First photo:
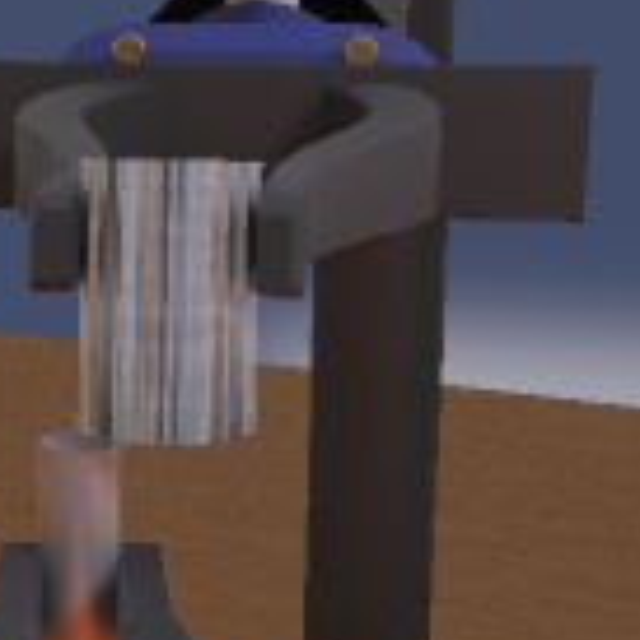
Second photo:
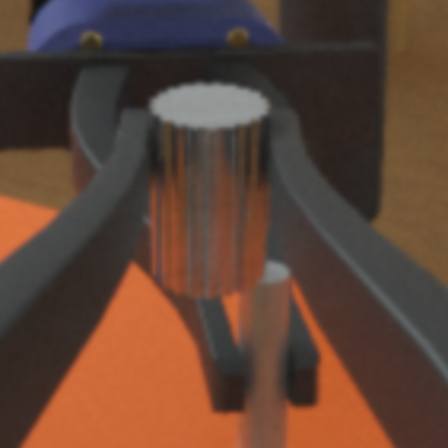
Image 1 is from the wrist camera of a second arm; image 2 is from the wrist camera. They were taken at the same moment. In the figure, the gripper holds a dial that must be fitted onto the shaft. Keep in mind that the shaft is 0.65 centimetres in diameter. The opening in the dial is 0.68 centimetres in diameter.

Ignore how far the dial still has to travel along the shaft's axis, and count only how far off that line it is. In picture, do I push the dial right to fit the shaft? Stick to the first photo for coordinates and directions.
No
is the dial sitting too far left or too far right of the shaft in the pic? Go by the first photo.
too far right
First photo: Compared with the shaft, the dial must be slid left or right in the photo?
Left
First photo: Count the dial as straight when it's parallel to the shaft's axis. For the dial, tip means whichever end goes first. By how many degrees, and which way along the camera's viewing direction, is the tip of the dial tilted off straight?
6° toward the camera
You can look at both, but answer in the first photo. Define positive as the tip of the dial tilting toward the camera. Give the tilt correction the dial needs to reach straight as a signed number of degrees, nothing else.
-6
